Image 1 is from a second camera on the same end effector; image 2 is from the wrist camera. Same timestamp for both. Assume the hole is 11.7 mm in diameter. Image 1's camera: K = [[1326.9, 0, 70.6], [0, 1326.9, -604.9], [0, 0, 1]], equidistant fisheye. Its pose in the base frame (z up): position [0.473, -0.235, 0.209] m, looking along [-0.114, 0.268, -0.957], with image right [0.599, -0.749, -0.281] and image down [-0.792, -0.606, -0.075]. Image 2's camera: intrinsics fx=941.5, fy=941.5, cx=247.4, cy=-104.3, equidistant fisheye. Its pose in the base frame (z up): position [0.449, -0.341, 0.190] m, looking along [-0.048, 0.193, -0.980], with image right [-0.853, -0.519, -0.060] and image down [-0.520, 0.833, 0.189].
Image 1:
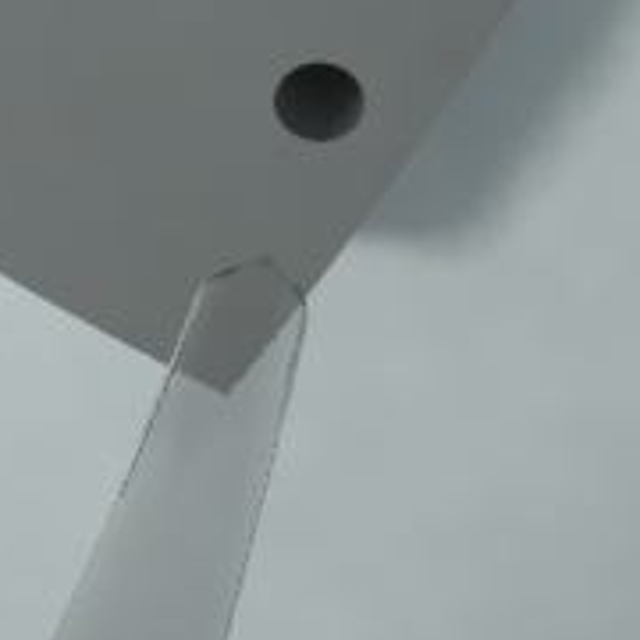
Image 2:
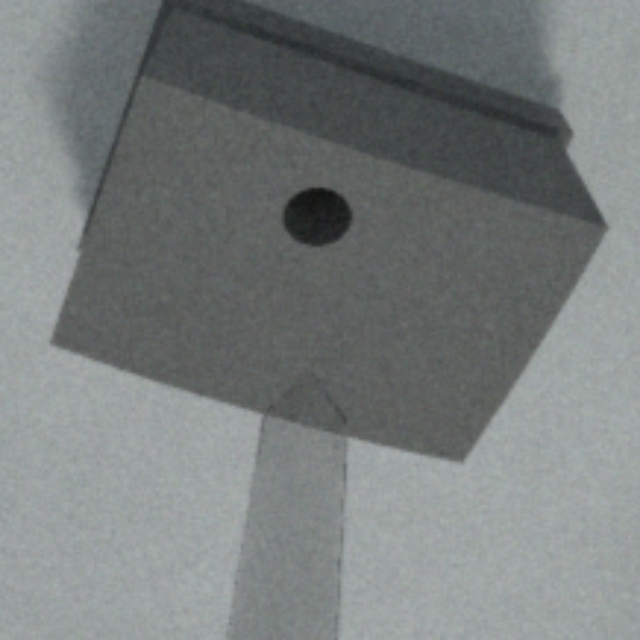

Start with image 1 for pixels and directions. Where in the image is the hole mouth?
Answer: (319, 102)
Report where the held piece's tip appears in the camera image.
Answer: (265, 264)
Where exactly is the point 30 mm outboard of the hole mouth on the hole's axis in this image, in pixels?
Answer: (287, 217)
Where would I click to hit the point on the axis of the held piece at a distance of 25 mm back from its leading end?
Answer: (222, 402)
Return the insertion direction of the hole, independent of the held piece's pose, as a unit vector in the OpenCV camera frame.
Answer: [0.28, 0.08, 0.96]
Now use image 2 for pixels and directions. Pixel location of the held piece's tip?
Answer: (309, 380)
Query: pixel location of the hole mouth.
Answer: (317, 217)
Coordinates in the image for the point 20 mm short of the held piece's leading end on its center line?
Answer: (298, 486)
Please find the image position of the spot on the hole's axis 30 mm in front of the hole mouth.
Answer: (318, 321)
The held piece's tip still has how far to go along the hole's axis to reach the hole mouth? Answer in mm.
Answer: 42.2 mm
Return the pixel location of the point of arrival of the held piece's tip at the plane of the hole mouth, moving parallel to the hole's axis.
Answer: (309, 221)
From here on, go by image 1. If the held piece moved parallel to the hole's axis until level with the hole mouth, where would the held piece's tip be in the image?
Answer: (315, 93)
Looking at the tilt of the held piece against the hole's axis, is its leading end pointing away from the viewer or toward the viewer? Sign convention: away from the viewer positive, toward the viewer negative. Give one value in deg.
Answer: 3
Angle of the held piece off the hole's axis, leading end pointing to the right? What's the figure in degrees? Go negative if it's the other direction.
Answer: 0
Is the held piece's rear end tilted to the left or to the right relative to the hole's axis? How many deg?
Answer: 0°
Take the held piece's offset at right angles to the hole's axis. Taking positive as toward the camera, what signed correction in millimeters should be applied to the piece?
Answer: -1.2 mm
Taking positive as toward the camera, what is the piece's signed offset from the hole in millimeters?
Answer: +1.2 mm
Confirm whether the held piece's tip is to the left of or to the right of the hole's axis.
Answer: Left
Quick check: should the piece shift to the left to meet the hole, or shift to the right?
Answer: It should shift to the right.
